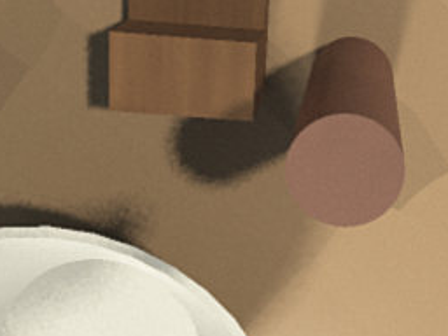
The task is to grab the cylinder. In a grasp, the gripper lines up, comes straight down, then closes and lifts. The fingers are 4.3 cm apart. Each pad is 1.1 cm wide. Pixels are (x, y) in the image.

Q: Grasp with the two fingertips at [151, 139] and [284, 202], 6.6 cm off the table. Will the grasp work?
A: No
